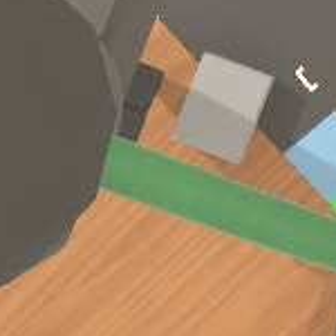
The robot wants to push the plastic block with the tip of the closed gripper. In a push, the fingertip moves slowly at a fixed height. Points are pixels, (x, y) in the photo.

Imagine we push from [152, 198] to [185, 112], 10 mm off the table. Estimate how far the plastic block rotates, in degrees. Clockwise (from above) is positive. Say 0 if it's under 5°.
19
